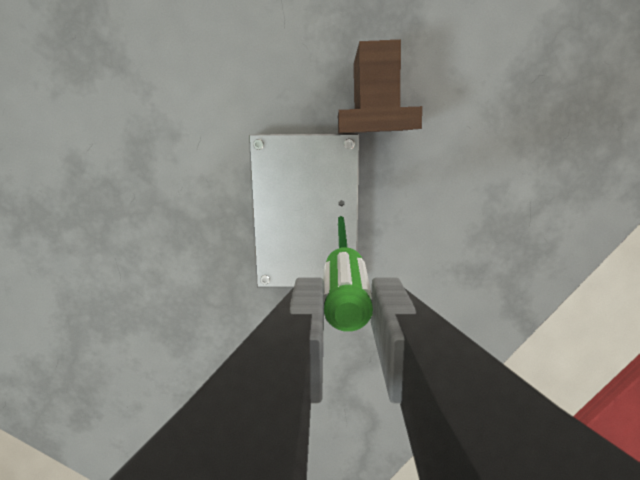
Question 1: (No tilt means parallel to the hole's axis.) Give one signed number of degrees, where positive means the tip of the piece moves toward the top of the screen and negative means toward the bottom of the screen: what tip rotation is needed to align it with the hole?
-3
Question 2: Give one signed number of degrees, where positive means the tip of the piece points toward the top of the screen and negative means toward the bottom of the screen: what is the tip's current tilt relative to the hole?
3
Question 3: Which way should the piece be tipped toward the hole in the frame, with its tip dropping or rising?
dropping
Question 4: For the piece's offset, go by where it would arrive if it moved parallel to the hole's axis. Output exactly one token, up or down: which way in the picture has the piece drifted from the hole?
down
